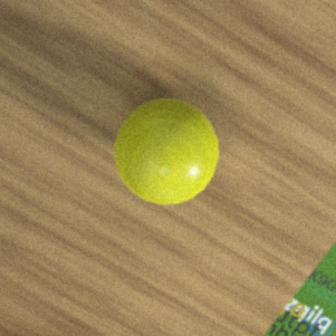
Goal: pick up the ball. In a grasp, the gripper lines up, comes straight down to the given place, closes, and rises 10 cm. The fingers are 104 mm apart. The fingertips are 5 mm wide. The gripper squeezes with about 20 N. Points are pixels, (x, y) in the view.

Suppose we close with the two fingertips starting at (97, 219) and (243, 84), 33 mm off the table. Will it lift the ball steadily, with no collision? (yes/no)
yes
